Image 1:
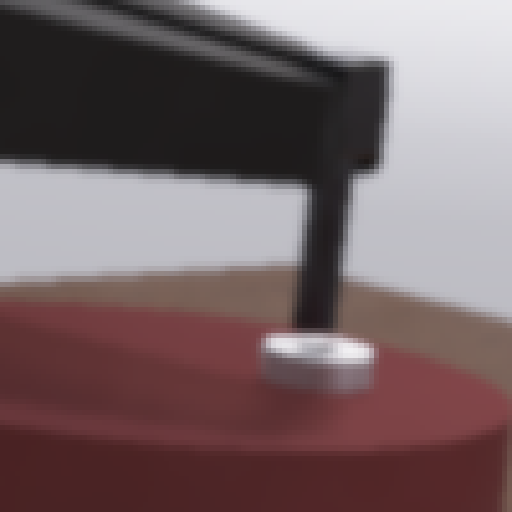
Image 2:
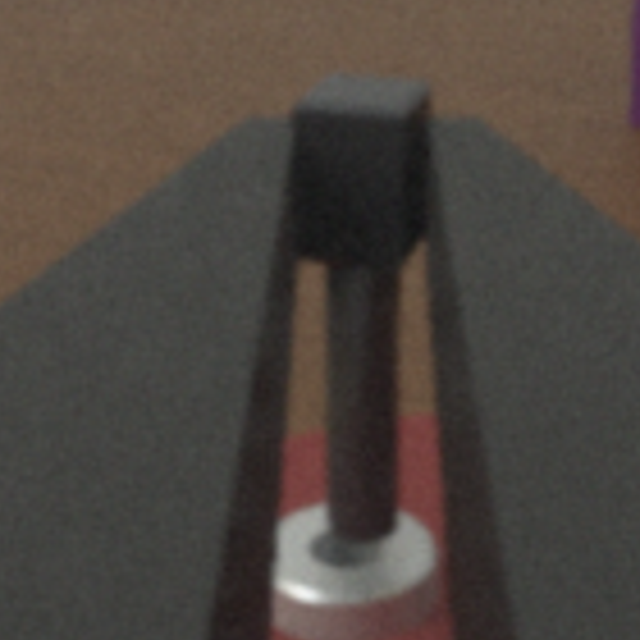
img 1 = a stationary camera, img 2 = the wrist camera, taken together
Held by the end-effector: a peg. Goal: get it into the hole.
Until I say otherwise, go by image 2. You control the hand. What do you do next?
Swing the peg's top 2° closer to the camera, pivoting on its tip. Move the peg 1.2 mm left. Then guide it straight in.
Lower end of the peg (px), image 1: (313, 330)
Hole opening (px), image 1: (318, 347)
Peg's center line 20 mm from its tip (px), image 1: (333, 160)
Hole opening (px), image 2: (347, 546)
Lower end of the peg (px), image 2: (362, 524)
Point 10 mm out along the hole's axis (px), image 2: (342, 424)
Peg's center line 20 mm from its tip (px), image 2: (362, 264)
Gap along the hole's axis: 2.0 mm
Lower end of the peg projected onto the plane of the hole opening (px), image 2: (363, 549)
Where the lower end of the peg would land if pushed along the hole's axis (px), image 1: (311, 348)
